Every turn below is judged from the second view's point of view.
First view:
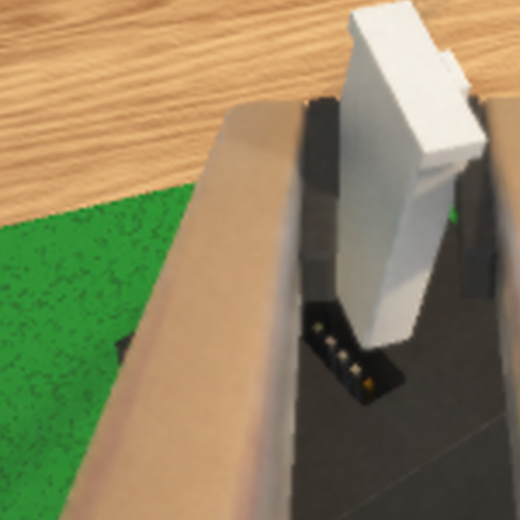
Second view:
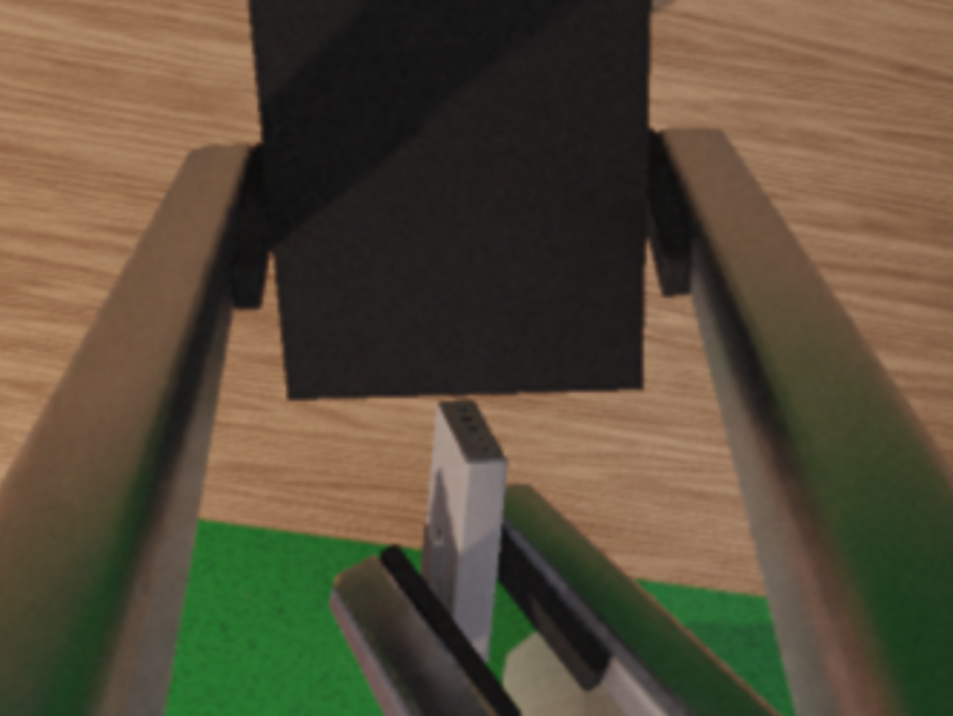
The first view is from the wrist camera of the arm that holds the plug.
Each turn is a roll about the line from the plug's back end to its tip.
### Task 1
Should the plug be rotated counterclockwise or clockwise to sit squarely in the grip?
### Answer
counterclockwise
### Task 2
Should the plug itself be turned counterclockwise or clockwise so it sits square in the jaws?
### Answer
counterclockwise
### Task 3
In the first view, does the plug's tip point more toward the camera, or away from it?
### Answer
away
